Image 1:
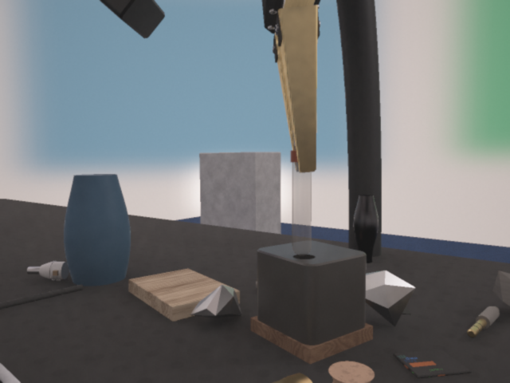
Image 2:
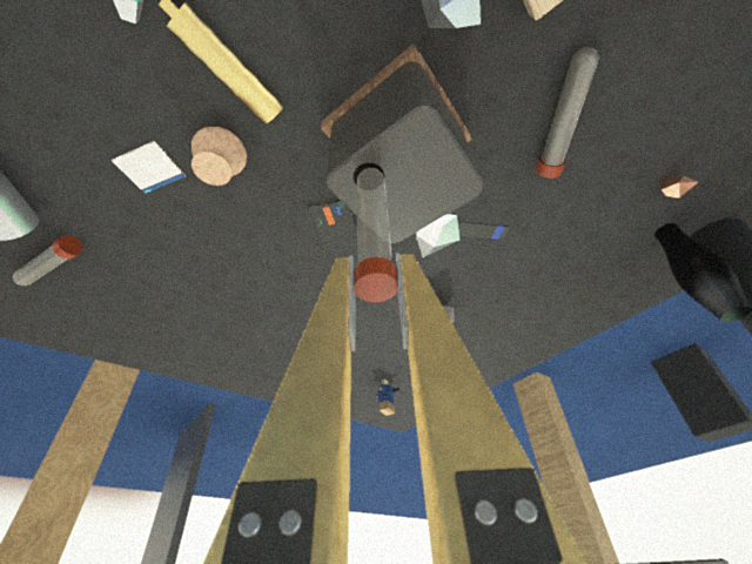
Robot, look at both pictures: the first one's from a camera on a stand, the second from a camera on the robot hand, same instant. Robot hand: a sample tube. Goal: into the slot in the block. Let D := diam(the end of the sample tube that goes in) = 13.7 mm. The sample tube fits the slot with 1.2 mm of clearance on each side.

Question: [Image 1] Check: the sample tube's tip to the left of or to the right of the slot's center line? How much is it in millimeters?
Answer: 1.7 mm left
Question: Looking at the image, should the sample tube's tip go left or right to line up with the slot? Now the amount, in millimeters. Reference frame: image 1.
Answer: 1.7 mm right
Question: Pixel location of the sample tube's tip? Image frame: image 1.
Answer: [301, 255]
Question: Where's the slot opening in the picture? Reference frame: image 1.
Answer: [304, 256]
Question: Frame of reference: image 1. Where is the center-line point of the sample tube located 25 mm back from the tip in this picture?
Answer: [301, 221]
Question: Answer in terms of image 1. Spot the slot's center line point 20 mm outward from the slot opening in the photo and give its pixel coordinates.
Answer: [304, 229]
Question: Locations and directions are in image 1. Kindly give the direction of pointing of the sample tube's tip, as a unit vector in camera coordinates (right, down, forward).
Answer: [0.01, 1.00, 0.08]
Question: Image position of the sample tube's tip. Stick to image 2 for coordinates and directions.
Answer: [370, 174]
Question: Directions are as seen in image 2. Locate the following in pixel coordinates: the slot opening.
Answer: [368, 176]
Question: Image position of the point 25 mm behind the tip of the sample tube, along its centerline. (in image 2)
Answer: [372, 205]
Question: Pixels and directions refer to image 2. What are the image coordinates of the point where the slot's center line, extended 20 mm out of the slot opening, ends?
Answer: [369, 200]
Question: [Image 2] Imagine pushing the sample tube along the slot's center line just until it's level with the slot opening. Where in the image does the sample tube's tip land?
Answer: [370, 173]
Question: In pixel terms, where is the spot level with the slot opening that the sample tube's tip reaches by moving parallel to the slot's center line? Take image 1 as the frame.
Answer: [301, 256]
